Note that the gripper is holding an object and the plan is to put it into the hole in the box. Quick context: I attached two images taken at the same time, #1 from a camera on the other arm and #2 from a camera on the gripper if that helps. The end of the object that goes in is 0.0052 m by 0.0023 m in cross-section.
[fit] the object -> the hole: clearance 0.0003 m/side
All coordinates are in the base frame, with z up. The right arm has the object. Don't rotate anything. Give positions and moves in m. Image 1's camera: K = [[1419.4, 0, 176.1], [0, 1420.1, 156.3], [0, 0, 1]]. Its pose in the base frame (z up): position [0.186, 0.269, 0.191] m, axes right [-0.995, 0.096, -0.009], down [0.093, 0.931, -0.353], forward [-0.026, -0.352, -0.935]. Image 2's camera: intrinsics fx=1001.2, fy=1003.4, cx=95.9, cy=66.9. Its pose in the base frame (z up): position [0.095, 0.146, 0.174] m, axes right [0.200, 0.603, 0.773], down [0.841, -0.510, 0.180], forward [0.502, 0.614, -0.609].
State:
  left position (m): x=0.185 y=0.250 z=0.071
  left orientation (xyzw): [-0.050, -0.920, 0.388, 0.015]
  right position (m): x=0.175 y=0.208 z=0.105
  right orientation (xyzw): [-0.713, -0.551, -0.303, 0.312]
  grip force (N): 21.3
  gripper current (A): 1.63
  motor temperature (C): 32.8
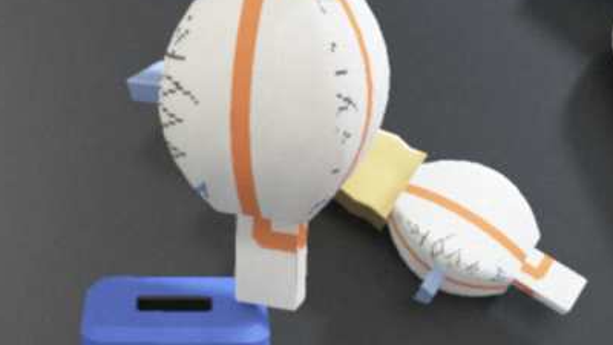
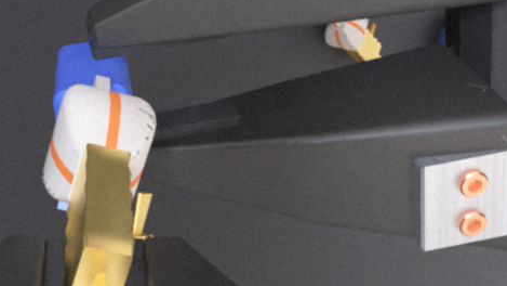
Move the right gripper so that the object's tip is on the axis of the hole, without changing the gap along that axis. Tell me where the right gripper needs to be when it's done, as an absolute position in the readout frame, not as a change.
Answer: x=0.183 y=0.206 z=0.104

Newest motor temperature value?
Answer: 32.8 C
